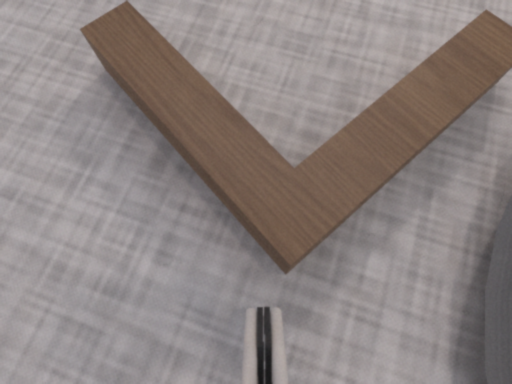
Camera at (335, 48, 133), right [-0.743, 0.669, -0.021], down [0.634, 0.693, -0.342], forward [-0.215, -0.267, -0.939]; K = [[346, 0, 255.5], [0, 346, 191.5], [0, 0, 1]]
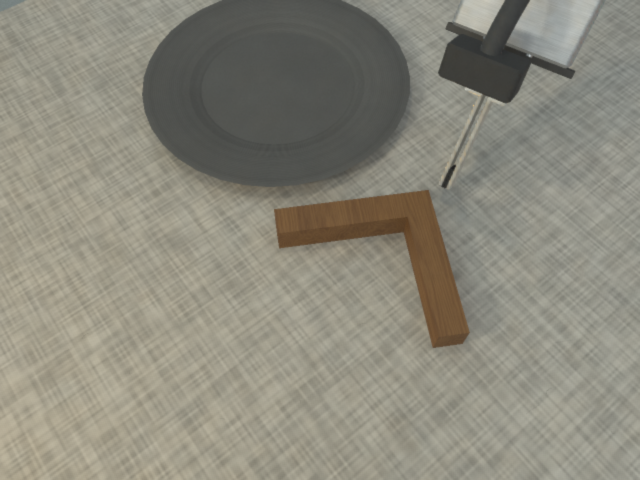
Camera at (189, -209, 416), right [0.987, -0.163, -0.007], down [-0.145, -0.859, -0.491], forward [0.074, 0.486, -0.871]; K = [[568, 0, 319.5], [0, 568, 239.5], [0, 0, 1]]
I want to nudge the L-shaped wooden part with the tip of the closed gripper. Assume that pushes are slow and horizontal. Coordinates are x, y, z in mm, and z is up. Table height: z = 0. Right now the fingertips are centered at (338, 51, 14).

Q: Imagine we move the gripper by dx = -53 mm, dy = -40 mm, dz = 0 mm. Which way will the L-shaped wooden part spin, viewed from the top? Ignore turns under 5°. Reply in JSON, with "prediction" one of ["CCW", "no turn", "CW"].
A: {"prediction": "CCW"}
